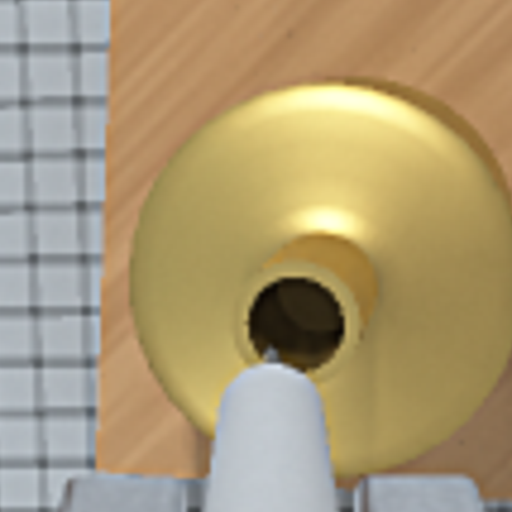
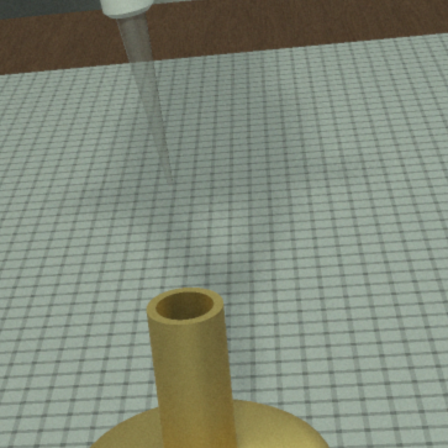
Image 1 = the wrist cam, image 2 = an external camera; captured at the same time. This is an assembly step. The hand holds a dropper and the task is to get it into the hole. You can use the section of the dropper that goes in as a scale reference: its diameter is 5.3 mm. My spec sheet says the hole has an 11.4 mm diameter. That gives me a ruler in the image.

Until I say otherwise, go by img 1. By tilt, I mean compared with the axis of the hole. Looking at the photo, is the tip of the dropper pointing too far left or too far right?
It's pointing too far left.

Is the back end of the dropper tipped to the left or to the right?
right

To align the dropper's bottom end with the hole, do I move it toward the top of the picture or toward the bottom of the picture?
down

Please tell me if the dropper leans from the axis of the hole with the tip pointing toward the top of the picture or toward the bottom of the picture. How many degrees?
up, 0.1°

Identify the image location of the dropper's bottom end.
(271, 352)

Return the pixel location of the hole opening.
(295, 325)

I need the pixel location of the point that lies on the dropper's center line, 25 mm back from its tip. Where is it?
(271, 396)

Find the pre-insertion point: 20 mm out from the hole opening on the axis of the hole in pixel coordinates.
(277, 351)

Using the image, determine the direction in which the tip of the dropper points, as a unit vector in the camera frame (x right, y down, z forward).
[-0.02, -0.18, 0.98]

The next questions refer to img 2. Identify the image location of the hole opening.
(184, 305)

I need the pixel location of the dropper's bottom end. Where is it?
(170, 184)

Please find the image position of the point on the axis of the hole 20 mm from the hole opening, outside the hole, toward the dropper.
(174, 212)

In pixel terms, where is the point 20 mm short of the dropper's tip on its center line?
(146, 82)

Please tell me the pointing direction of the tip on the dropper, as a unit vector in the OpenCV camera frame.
[0.24, 0.88, 0.42]

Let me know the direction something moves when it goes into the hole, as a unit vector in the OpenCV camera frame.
[0.13, 0.89, 0.44]

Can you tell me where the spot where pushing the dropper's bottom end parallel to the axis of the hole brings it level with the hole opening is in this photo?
(184, 307)

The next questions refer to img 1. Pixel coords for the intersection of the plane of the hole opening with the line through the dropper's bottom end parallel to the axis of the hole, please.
(296, 318)
